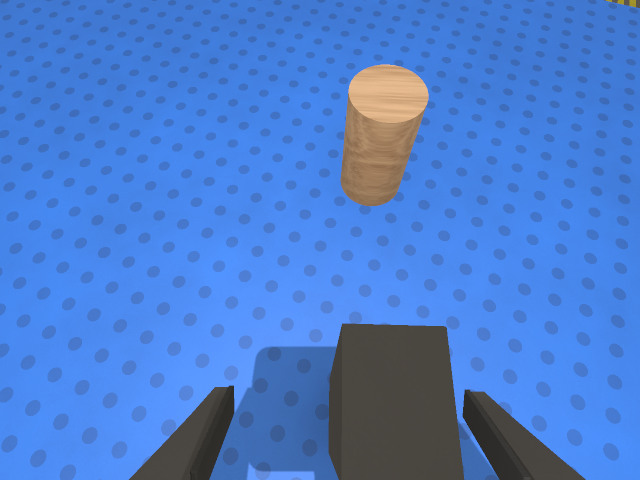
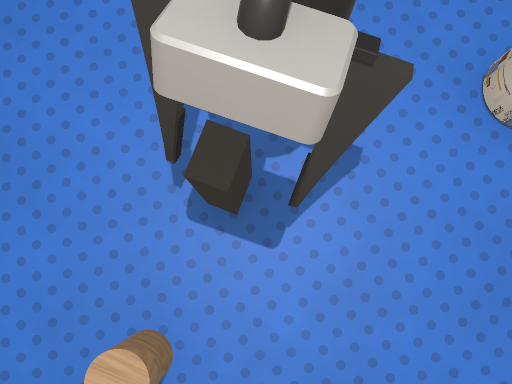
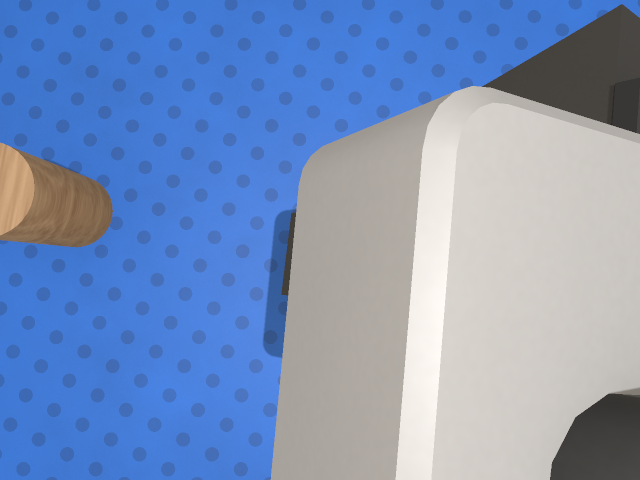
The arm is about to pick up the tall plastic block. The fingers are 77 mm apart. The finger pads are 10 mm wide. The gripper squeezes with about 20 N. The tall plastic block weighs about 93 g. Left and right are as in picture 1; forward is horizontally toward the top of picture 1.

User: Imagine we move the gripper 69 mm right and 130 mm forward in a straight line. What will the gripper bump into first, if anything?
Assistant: The cylinder
